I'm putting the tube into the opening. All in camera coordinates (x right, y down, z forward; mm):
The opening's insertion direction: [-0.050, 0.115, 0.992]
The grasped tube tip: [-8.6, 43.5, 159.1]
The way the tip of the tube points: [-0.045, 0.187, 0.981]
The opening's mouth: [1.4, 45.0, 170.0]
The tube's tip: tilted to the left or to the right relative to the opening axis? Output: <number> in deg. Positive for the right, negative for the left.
0
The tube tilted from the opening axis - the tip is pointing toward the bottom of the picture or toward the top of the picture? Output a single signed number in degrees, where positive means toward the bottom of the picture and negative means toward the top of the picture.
4
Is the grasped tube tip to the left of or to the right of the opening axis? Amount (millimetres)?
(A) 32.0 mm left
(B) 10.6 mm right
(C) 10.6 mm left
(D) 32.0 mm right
C
